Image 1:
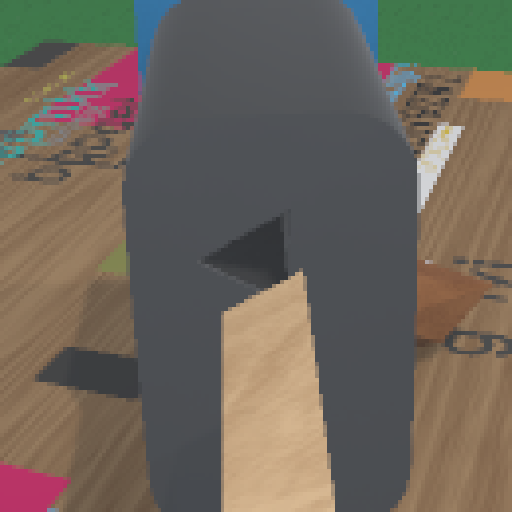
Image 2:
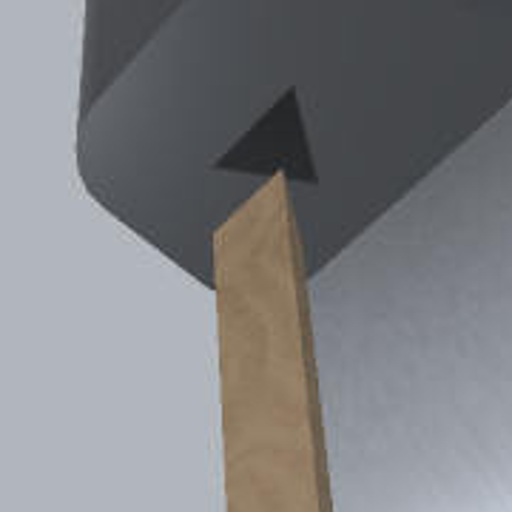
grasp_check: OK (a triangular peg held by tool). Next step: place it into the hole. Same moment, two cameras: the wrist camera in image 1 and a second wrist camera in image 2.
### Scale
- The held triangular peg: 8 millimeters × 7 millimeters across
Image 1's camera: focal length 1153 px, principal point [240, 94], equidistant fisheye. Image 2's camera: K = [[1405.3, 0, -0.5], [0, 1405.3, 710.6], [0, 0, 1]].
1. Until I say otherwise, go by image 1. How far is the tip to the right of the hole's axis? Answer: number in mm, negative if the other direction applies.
1.2
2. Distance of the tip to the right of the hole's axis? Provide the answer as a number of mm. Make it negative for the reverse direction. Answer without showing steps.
1.2
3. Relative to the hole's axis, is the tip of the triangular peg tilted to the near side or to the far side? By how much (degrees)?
0°
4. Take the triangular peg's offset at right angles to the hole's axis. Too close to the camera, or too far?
Too close.
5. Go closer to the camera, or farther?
Farther.
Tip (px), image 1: [276, 311]
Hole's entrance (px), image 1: [259, 259]
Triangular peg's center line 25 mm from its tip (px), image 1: [291, 490]
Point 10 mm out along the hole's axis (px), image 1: [262, 310]
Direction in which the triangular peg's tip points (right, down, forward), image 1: [-0.01, -0.32, 0.95]
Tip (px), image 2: [265, 217]
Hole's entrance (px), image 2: [275, 147]
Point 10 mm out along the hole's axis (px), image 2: [281, 206]
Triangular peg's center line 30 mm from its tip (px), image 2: [286, 445]
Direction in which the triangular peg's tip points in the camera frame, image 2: [0.07, -0.77, 0.63]
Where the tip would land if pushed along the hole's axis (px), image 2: [259, 145]
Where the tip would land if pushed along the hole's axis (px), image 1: [271, 251]
